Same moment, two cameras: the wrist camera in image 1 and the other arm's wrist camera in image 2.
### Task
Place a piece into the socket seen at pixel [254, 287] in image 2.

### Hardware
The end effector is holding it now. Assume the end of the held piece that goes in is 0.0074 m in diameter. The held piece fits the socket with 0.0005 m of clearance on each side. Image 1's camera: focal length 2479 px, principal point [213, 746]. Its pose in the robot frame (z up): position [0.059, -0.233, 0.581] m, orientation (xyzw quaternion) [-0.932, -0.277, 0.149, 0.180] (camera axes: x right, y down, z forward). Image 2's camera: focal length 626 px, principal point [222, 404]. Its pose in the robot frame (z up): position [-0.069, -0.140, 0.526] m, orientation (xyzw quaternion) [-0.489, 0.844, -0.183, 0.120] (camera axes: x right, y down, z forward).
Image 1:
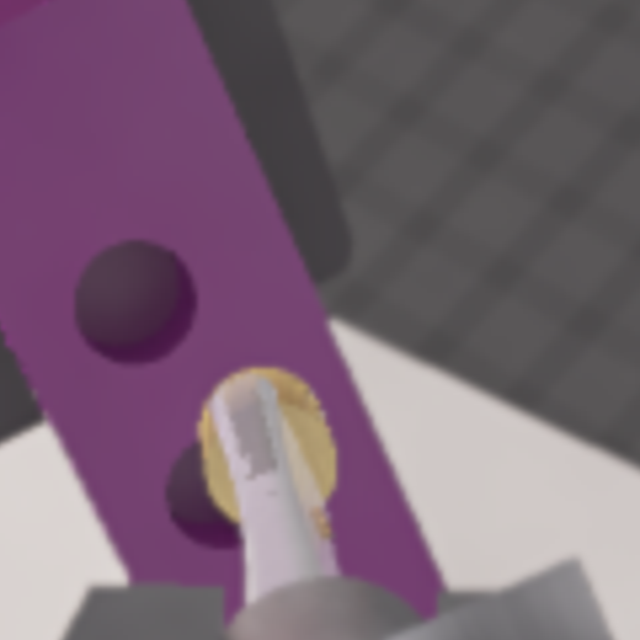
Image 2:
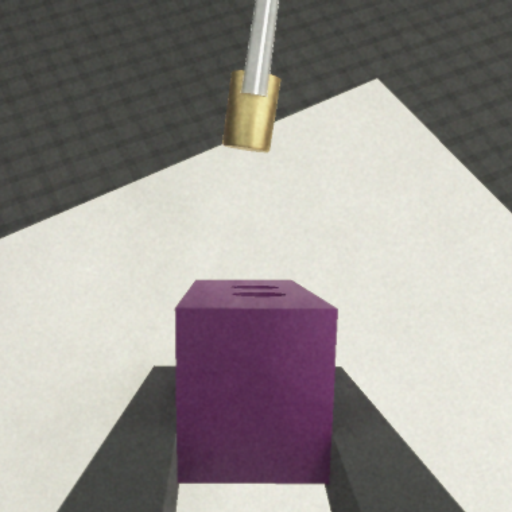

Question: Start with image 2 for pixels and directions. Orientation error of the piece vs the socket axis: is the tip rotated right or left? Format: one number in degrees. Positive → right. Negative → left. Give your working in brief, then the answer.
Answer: Tip at [245, 149]
10 mm back along its center line: [256, 76]
If it were straight, that would be at [246, 76]
The difference has a component of 9.2 px right
At about 6.77 px/mm, that's 9.2 / 6.77 = 1.4 mm
Its tail end leans asin(1.4 / 10) = 8° that way, so its tip points left
Answer: -8
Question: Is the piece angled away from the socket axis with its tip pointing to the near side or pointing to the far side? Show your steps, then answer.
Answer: Tip at [245, 149]
10 mm back along its center line: [256, 76]
If it were straight, that would be at [246, 76]
The difference has a component of 1.1 px to the near side
At about 1.69 px/mm, that's 1.1 / 1.69 = 0.7 mm
Its tail end leans asin(0.7 / 10) = 4° that way, so its tip points to the far side
Answer: far side
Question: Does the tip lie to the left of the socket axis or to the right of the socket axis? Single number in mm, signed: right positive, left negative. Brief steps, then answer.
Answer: Tip at [245, 149], socket at [254, 287]
Gap along the axis ≈ 21.5 mm
Pushed straight in, it lands at [243, 291]
Its miss has a component of 11.0 px left
Scale that way ≈ 5.94 px/mm
Offset = 11.0 / 5.94 = 1.9 mm
Answer: -1.9
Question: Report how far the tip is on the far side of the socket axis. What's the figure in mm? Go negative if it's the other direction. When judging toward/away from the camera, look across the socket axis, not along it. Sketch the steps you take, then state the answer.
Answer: Image 2: tip at [245, 149], socket at [254, 287]
Image 1: tip at [261, 427], socket at [225, 490]
Let g be the gap along the axis, d the offset away from image 2's camera, and s the offset to the right in image 2
s ≈ -1.8 mm
In image 2 it looks 20.7 mm out along the axis: 1.0 g + 0.07 d = 20.7
In image 1 it looks -1.7 mm out along the axis: 0.31 g + 0.92 d - 0.22 s = -1.7
Solving: g = 21.4 mm, d = -9.5 mm
Answer: -9.5
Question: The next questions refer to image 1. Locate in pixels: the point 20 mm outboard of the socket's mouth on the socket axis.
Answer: [287, 571]
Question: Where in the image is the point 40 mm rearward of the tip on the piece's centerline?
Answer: [309, 625]
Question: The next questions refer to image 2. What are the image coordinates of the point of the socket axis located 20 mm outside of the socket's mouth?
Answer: [257, 166]
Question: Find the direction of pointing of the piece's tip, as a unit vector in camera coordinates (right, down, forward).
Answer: [-0.14, 0.94, 0.32]
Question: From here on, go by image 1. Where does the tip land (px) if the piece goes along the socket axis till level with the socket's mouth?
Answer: [197, 356]
